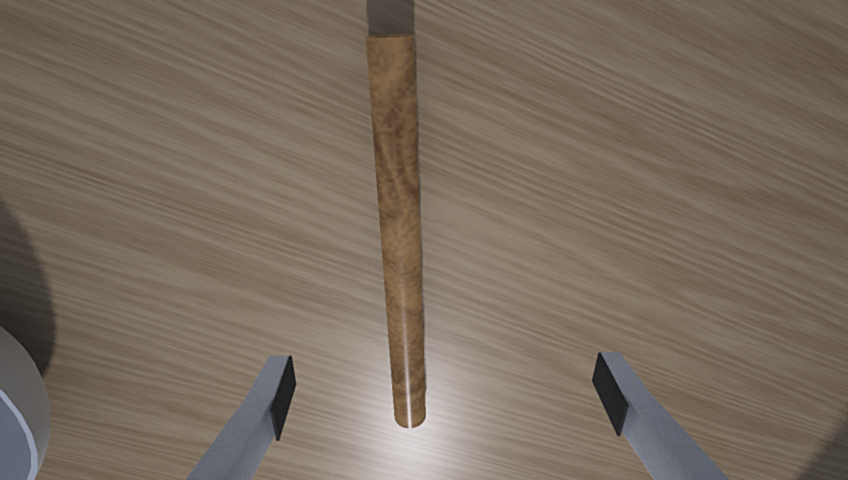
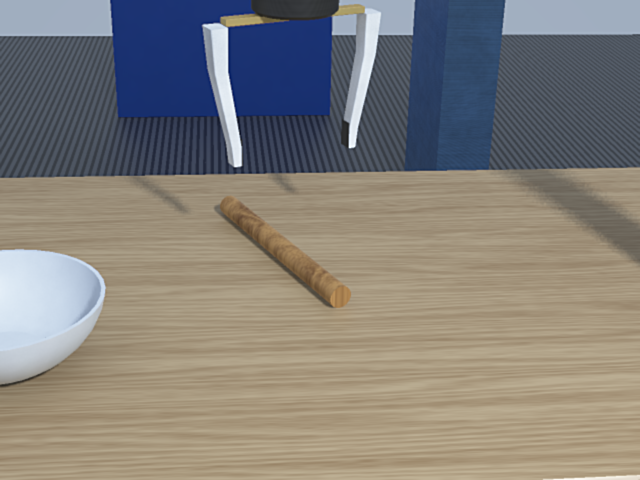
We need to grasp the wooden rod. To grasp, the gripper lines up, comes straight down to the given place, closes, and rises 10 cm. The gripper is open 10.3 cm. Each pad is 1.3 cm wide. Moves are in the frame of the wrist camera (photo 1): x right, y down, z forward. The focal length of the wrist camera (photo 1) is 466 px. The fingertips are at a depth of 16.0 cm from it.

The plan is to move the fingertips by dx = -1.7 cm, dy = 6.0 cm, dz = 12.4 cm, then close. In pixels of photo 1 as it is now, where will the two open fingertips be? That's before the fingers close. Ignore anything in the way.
(323, 411) and (492, 409)

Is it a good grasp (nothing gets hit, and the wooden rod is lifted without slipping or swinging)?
Yes.

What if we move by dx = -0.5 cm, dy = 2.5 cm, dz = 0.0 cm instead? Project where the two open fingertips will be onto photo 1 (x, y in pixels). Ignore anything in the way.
(280, 443) and (580, 439)

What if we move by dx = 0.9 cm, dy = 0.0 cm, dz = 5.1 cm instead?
(345, 338) and (573, 336)

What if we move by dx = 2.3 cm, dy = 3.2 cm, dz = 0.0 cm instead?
(362, 464) and (661, 460)

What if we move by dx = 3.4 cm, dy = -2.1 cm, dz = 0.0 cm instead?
(394, 309) and (693, 307)

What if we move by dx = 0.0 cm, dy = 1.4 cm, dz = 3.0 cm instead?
(314, 385) and (568, 382)

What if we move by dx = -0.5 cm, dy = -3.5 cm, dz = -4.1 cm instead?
(232, 278) and (634, 275)

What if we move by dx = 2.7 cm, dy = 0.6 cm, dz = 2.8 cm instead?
(380, 366) and (634, 363)

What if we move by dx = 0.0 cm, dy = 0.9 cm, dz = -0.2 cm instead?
(292, 399) and (597, 395)
